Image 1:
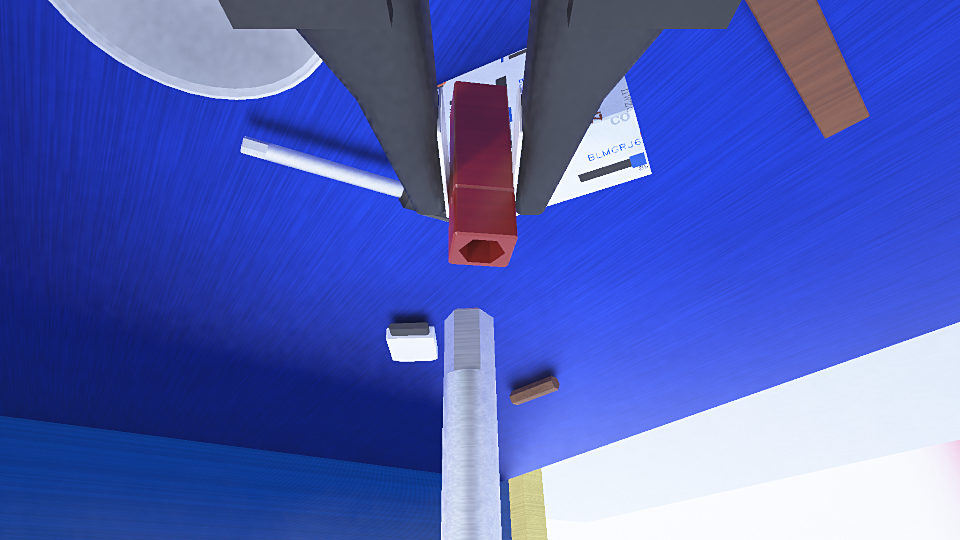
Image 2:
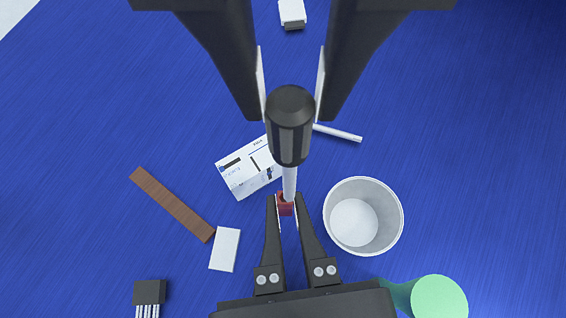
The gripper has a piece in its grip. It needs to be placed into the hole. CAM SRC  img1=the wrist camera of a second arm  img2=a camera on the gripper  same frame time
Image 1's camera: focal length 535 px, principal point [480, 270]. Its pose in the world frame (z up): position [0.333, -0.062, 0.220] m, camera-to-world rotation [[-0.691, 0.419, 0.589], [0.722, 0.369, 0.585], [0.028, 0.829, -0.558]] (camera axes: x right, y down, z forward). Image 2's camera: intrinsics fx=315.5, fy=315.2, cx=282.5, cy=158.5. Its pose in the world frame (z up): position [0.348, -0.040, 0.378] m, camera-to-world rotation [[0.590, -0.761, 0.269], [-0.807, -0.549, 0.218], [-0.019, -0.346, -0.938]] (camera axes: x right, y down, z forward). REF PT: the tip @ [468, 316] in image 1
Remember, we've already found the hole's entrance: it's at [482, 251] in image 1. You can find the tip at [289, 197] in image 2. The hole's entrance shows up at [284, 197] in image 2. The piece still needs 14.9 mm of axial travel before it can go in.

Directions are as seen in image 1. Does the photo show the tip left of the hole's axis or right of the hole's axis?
Left
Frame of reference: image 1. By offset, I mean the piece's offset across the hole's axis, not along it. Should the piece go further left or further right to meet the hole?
right
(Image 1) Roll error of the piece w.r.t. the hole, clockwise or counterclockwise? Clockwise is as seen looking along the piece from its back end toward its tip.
Counterclockwise
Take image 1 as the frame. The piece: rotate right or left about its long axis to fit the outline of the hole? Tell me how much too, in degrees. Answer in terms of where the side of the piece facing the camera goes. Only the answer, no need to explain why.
Right, 13°
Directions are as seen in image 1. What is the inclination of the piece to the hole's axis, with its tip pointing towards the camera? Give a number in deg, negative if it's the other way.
0
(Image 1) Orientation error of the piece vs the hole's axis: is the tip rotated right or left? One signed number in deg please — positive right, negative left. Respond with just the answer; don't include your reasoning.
0
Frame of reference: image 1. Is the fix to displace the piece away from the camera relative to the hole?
Yes
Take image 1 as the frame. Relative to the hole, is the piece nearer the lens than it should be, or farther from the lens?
Nearer
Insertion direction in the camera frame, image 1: [-0.02, -0.85, 0.52]
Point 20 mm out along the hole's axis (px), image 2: [284, 188]
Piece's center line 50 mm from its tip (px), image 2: [289, 170]
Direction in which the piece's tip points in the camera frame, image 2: [0.02, 0.38, 0.92]
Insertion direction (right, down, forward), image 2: [0.02, 0.38, 0.92]
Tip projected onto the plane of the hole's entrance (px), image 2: [289, 203]
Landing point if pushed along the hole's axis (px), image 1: [468, 237]
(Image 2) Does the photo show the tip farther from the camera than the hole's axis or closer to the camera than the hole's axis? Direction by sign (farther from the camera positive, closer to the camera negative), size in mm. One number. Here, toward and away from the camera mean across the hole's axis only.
-4
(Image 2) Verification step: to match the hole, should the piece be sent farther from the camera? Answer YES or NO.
YES
